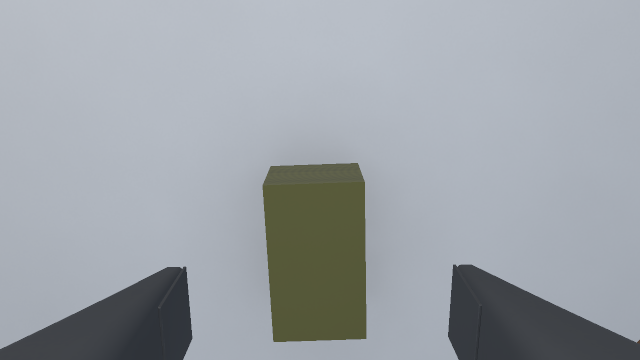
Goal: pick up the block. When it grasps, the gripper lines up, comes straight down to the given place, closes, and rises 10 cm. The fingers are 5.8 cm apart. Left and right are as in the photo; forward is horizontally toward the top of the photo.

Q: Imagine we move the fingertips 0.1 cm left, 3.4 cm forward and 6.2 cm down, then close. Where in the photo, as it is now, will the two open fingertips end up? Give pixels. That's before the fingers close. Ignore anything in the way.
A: (228, 116) and (403, 114)

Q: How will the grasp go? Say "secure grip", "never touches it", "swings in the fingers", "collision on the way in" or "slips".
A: never touches it

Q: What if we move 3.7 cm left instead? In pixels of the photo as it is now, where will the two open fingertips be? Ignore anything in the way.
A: (24, 303) and (285, 301)

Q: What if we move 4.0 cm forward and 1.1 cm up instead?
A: (156, 132) and (483, 130)

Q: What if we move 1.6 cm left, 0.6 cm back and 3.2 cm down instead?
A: (163, 267) and (362, 265)
